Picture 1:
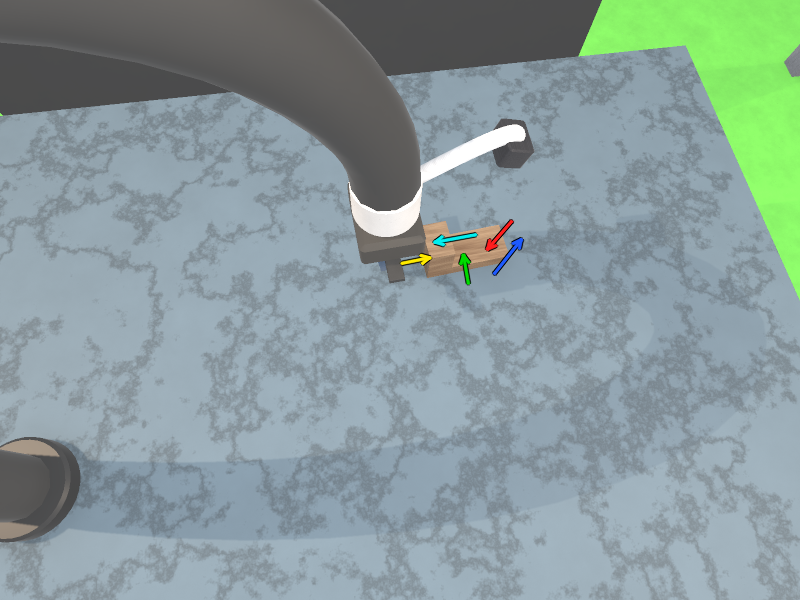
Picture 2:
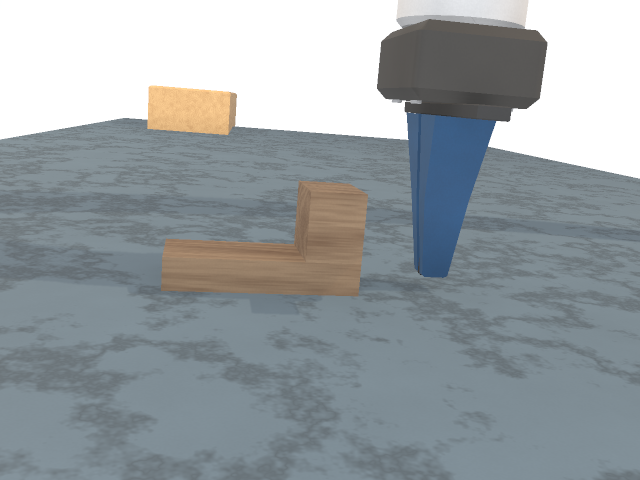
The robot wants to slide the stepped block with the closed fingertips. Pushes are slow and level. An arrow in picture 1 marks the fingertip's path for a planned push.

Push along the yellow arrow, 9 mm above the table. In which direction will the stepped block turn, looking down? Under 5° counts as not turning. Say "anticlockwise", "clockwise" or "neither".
neither
